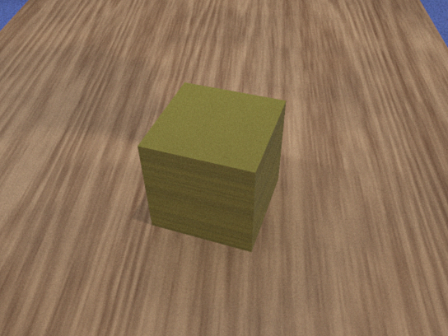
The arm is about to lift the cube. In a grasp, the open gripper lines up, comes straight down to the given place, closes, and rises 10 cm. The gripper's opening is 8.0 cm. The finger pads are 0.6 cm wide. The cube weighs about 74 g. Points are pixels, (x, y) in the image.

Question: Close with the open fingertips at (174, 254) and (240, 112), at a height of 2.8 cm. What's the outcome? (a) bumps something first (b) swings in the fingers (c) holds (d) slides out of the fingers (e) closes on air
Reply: c
